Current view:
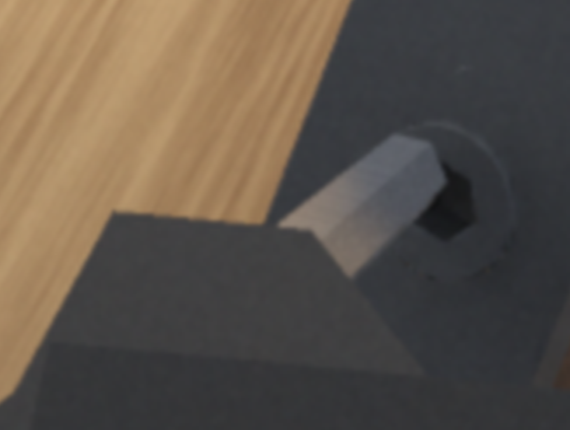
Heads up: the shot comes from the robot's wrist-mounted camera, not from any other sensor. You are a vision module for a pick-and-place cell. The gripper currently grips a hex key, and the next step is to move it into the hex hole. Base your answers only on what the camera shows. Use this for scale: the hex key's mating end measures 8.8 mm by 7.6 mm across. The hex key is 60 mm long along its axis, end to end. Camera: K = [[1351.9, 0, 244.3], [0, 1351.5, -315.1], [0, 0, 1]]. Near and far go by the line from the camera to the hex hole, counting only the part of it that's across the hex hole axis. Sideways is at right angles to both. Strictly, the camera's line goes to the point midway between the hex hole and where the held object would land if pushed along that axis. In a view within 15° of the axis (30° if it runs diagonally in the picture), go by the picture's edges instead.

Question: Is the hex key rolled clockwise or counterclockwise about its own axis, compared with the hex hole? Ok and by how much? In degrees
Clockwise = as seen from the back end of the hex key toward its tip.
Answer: counterclockwise, 15 degrees
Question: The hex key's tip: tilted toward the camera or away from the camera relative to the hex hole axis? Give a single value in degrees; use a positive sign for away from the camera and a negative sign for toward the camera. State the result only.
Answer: 1
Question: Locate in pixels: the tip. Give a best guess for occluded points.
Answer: [410, 170]
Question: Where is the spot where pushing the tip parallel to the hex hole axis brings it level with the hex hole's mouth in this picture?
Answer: [442, 155]
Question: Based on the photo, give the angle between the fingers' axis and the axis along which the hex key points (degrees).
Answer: 27 degrees
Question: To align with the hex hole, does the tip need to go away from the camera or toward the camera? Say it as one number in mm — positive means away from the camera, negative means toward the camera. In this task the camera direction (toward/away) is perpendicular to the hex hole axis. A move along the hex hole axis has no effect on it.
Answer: 3.1
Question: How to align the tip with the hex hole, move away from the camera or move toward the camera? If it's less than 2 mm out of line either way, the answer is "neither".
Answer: away
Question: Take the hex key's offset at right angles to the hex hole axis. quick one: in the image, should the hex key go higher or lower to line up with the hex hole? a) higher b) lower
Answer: b
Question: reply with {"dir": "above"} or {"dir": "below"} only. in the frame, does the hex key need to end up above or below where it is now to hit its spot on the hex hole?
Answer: {"dir": "below"}
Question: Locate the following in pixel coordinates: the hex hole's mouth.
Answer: [439, 201]
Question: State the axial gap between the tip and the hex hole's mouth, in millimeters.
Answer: 10.2 mm
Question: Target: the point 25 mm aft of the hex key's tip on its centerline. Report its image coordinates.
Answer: [331, 240]
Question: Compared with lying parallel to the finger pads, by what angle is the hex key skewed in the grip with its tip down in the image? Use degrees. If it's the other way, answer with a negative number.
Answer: 0
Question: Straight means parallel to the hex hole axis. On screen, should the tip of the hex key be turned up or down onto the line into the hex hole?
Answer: down
